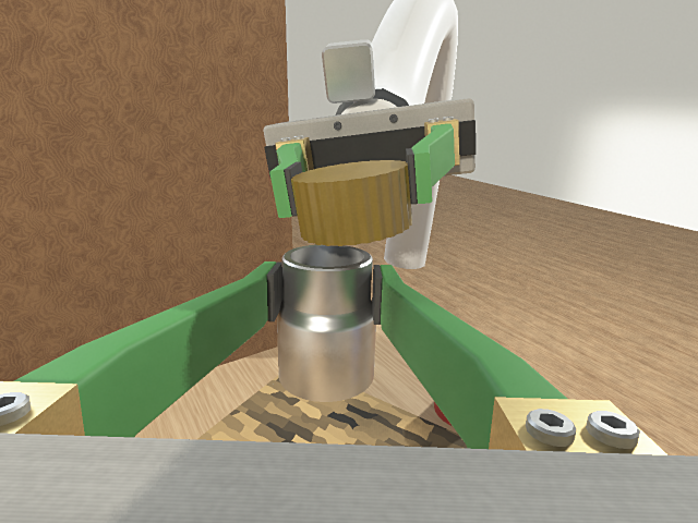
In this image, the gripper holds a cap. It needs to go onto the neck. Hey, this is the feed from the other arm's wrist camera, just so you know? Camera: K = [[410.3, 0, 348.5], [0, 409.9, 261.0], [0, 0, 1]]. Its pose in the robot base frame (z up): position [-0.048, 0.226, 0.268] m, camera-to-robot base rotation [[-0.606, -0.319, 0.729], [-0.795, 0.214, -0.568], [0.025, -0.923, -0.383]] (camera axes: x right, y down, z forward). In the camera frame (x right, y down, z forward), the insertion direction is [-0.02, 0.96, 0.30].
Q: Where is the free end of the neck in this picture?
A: (327, 255)

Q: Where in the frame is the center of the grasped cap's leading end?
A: (356, 227)

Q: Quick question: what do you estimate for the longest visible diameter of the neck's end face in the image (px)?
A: 87

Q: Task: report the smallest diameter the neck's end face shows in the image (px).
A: 24

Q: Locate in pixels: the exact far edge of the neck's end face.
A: (329, 244)

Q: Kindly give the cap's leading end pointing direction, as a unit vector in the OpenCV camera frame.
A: [0.13, 0.93, 0.35]

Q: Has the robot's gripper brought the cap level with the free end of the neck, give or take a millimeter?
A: no

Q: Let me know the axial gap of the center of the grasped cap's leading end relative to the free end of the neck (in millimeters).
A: 10

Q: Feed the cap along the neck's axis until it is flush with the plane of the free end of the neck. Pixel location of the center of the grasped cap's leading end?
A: (355, 254)

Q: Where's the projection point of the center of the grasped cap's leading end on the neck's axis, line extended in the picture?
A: (327, 228)

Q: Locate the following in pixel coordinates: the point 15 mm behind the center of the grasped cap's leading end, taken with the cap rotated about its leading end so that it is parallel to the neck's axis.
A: (357, 186)

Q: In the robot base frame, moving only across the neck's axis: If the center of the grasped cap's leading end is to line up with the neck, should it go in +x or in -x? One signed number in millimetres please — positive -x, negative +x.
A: -4

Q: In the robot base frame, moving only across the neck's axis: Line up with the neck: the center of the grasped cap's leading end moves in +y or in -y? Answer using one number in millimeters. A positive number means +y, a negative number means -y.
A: 10

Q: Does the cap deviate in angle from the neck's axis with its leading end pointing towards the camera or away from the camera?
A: away

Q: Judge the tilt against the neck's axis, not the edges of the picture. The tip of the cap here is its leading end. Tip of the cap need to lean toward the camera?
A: Yes

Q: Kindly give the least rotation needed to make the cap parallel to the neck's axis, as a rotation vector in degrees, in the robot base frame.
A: [9, -2, -1]

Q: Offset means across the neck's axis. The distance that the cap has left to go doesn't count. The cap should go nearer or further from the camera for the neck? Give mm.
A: Nearer, 2 mm.

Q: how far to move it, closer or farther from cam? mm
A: closer, 2 mm

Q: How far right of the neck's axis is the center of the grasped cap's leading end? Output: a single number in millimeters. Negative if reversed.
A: 10

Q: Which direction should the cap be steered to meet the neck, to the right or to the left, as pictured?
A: It should be steered to the left.

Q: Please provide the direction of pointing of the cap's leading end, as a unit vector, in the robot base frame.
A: [-0.12, -0.10, -0.99]

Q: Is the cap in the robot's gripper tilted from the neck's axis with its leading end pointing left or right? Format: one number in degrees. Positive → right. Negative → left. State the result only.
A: 8.6
